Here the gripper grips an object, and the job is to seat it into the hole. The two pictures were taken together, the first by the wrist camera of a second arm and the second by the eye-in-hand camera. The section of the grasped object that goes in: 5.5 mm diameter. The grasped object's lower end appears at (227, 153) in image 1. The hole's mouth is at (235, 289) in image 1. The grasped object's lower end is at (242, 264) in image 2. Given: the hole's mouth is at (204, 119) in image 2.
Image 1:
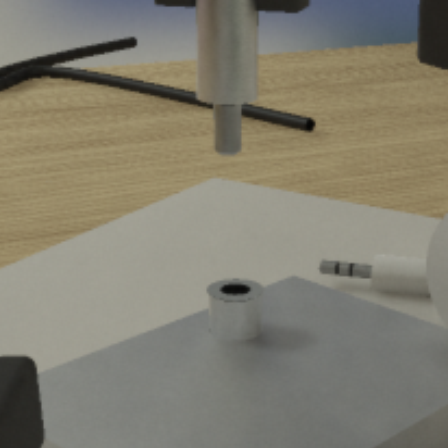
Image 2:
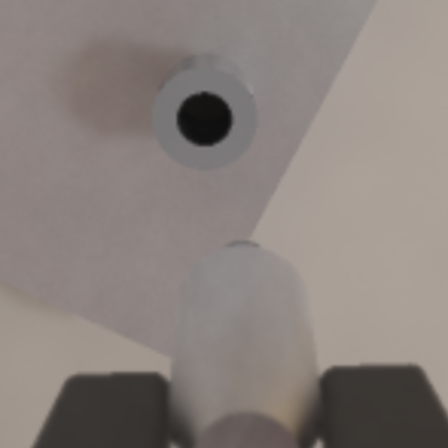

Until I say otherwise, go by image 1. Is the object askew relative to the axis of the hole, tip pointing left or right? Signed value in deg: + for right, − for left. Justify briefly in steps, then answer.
Tip at (227, 153)
20 mm back along its center line: (227, 51)
If it were straight, that would be at (227, 51)
The difference has a component of 0.0 px right
At about 5.26 px/mm, that's 0.0 / 5.26 = 0.0 mm
Its back end leans asin(0.0 / 20) = 0° that way
Answer: 0
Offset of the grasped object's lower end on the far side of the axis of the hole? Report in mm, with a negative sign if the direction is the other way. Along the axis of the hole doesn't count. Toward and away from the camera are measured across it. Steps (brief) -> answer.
Image 1: tip at (227, 153), hole at (235, 289)
Image 2: tip at (242, 264), hole at (204, 119)
Let g be the gap along the axis, d the offset away from image 1's camera, and s the offset to the right in image 1
s ≈ -1.4 mm
In image 1 it looks 26.9 mm out along the axis: 0.93 g + 0.37 d = 26.9
In image 2 it looks 13.4 mm out along the axis: 0.26 g + 0.89 d + 0.37 s = 13.4
Solving: g = 25.7 mm, d = 8.1 mm
Answer: 8.1
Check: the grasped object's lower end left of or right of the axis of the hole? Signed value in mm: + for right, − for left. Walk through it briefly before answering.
Tip at (227, 153), hole at (235, 289)
Gap along the axis ≈ 25.7 mm
Pushed straight in, it lands at (228, 274)
Its miss has a component of 6.9 px left
Scale that way ≈ 4.98 px/mm
Offset = 6.9 / 4.98 = 1.4 mm
Answer: -1.4
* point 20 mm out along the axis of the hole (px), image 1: (235, 192)
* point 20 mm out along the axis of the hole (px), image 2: (201, 173)
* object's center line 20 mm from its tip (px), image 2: (244, 349)
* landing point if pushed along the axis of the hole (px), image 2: (240, 183)
